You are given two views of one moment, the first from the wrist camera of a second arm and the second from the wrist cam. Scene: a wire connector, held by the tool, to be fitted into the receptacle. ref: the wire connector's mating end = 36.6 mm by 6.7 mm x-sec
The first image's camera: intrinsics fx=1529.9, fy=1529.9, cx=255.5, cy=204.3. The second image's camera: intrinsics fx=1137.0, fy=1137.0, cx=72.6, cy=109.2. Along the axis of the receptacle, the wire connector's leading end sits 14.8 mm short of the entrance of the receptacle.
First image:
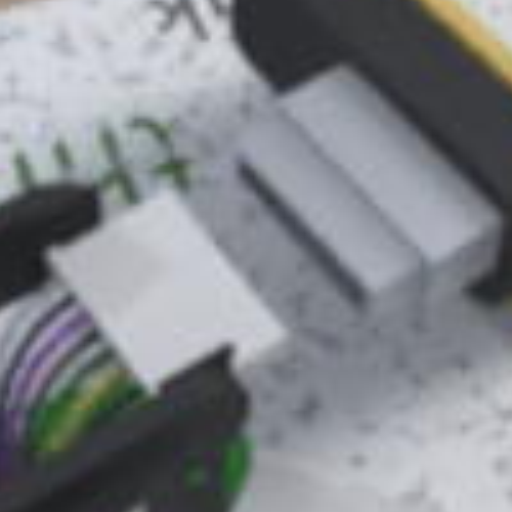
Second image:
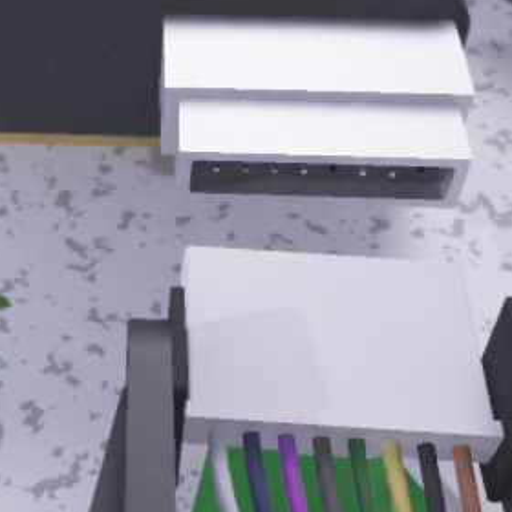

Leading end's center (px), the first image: [226, 268]
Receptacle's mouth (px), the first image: [299, 232]
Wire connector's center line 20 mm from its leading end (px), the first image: [130, 327]
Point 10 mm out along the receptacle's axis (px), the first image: [254, 258]
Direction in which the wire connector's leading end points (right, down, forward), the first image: [0.81, -0.48, 0.33]
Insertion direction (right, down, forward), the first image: [0.81, -0.46, 0.37]
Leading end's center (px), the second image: [318, 267]
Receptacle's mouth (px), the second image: [319, 180]
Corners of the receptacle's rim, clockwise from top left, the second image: [191, 159], [456, 167], [445, 200], [188, 192]
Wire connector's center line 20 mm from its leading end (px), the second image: [334, 403]
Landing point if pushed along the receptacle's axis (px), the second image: [308, 184]
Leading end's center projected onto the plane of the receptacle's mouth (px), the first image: [294, 229]
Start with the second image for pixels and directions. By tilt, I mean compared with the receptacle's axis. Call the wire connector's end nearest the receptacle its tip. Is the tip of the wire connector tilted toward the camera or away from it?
toward
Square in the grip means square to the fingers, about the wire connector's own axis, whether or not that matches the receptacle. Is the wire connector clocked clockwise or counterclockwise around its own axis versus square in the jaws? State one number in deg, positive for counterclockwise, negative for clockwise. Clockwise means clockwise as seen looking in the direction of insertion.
-3
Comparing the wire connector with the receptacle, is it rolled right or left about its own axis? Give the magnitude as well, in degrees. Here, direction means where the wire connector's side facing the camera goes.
Right, 3°
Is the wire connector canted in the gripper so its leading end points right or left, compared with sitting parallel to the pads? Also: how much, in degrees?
0°
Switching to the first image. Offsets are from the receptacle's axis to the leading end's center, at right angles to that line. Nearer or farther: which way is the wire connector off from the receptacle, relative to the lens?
Farther
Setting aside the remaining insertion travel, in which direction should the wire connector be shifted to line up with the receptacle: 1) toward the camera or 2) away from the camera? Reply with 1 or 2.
1
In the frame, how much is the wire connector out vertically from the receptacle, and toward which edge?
1 mm, toward the top edge
